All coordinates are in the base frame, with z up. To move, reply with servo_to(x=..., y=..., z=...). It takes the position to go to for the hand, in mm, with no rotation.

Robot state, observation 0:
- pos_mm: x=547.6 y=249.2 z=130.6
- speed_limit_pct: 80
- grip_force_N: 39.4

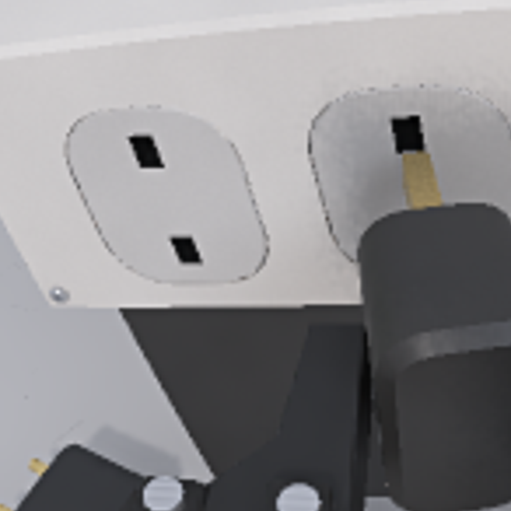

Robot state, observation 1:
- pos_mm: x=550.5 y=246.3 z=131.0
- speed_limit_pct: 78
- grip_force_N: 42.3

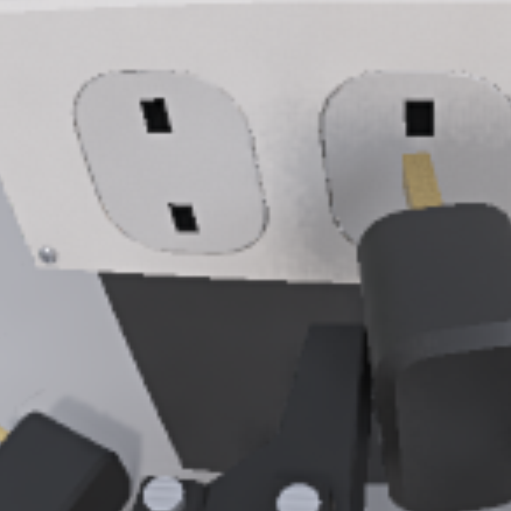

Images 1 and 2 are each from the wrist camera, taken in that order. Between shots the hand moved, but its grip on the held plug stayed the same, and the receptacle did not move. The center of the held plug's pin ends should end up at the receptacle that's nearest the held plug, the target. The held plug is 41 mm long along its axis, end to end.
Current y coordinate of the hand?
246.3 mm
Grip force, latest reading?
42.3 N
